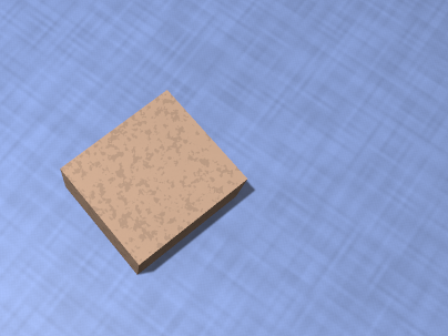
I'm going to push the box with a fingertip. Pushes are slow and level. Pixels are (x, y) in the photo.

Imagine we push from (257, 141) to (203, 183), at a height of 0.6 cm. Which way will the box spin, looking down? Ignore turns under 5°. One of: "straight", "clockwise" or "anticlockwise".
clockwise
